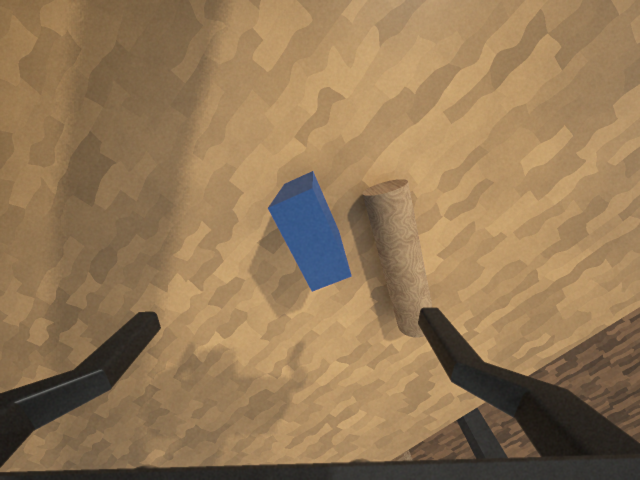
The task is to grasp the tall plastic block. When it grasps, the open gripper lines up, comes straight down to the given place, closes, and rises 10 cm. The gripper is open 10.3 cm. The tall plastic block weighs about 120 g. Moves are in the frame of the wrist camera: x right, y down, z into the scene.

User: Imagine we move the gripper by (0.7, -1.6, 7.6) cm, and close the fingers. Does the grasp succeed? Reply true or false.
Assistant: true

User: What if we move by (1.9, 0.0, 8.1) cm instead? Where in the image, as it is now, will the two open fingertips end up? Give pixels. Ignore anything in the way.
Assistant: (257, 284) and (400, 282)

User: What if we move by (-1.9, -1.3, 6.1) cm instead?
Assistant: (191, 269) and (352, 267)

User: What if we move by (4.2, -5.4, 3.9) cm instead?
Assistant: (281, 198) and (467, 197)

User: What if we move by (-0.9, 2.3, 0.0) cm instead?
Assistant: (137, 378) and (397, 373)

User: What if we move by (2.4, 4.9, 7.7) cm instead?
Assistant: (264, 355) and (409, 352)

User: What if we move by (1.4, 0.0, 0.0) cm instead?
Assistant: (195, 320) and (454, 316)

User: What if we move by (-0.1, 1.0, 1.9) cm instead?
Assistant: (182, 329) and (401, 325)
